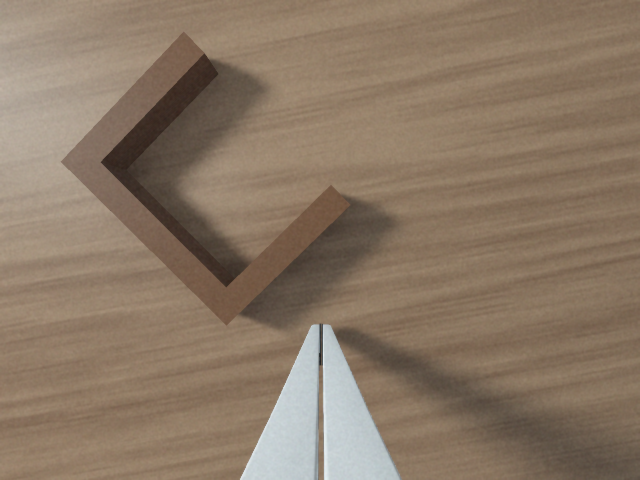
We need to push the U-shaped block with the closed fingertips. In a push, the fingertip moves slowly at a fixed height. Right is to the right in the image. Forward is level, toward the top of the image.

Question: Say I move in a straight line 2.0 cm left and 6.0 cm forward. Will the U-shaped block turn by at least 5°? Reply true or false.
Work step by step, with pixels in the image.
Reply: The push goes from [321, 328] to [287, 230].
In the image, it goes mostly up.
The center of mass is at [196, 202].
The push's line passes right of the center of mass.
Pushing up, right of the center of mass, turns it counterclockwise.
Answer: true
